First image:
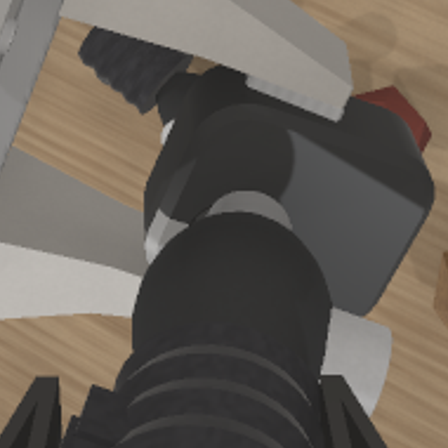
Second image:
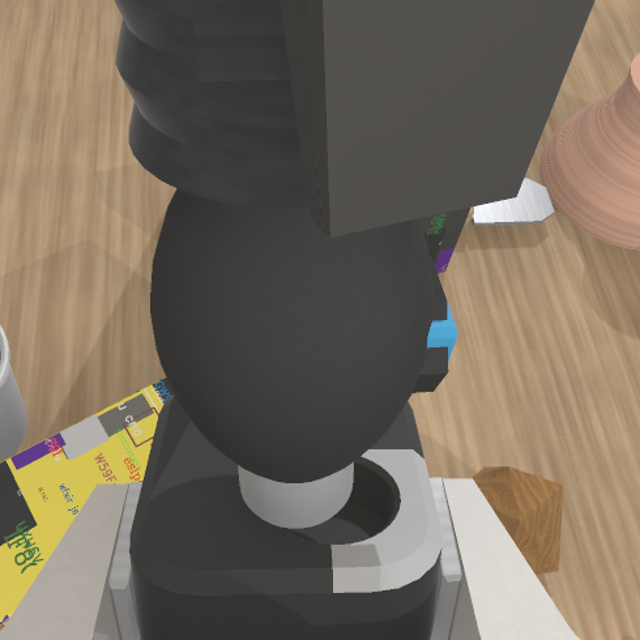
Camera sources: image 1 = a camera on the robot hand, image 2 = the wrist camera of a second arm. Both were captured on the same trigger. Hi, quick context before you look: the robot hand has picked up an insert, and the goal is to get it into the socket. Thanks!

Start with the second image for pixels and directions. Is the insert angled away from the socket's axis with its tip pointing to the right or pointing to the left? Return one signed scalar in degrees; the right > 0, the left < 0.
0
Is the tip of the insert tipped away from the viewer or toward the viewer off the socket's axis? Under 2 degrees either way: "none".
away
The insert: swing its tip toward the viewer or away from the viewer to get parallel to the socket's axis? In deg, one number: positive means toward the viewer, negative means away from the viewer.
11
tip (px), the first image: (248, 227)
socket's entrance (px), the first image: (233, 242)
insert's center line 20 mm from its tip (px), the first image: (236, 297)
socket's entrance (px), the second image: (333, 494)
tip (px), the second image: (296, 482)
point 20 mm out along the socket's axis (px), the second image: (338, 347)
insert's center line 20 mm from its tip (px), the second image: (294, 356)
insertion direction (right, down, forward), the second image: [-0.02, 0.89, 0.46]
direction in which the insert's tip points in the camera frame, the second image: [-0.01, 0.78, 0.63]
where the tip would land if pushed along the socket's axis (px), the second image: (296, 492)
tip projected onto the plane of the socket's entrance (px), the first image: (247, 221)
